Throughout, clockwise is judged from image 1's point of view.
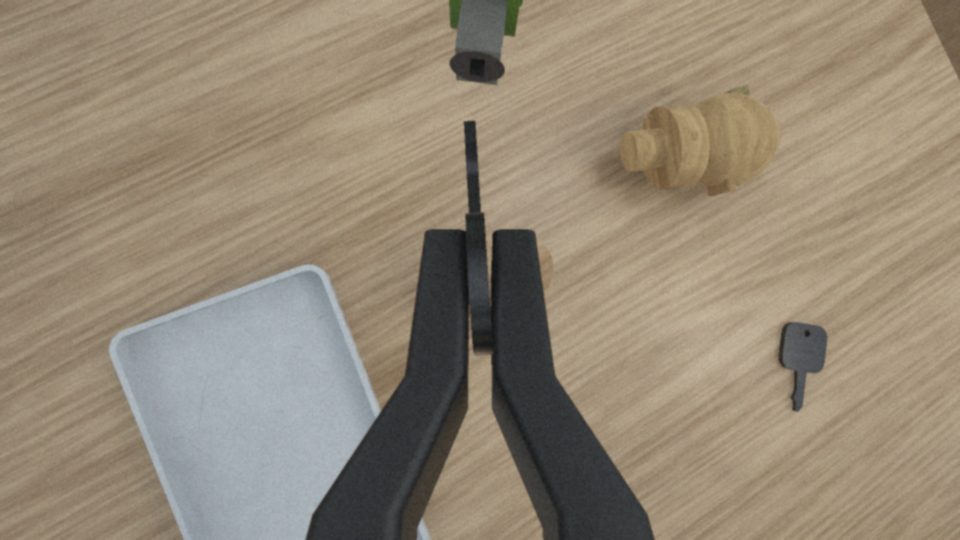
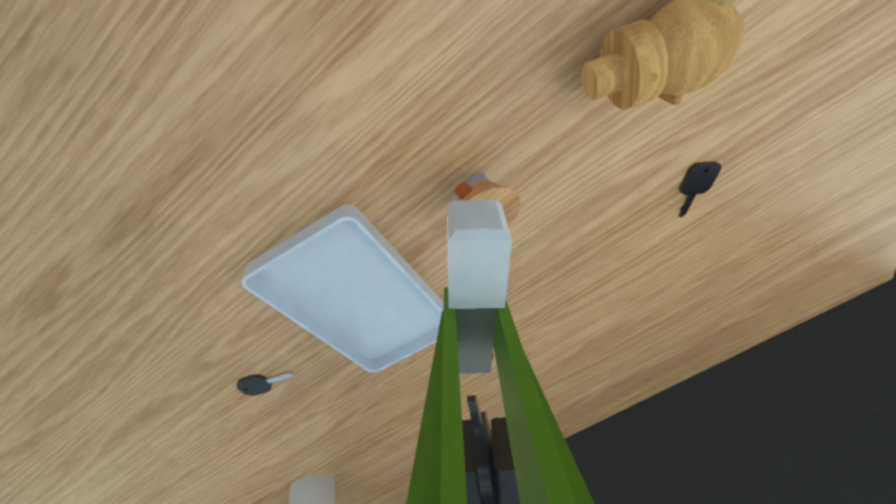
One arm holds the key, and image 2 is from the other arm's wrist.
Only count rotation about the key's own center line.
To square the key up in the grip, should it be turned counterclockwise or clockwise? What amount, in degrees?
1° clockwise
